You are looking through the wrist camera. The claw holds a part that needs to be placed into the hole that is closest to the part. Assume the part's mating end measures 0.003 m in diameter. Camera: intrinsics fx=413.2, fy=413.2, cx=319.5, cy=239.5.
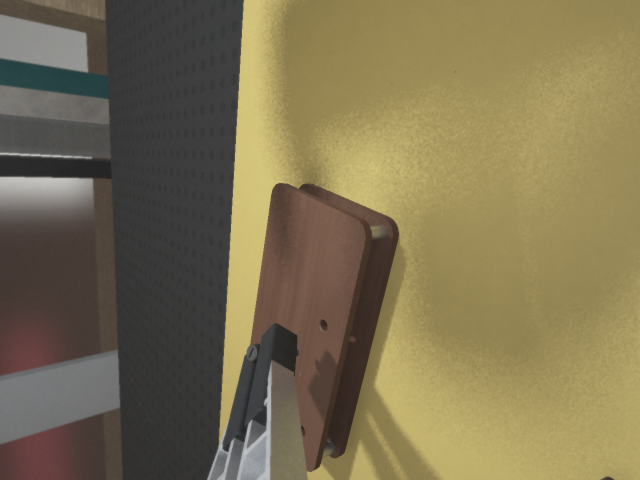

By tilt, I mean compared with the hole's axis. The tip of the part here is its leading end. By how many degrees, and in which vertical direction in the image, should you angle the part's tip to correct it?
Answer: 12° up

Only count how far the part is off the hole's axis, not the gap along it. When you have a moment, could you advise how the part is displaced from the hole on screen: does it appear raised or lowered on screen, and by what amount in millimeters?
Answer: Lowered, 7.1 mm

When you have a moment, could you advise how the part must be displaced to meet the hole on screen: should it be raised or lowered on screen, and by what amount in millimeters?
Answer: Raised, 7.1 mm

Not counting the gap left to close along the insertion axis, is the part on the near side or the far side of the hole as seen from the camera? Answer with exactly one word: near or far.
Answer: far

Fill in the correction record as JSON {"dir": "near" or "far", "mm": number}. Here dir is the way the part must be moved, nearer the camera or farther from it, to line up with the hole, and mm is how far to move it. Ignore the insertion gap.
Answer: {"dir": "near", "mm": 9.1}

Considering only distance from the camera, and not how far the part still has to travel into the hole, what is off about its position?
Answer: It is too far from the camera

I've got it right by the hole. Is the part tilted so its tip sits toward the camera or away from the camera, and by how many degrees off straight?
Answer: Tip away from the camera, 14°

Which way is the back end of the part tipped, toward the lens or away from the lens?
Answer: Toward the lens
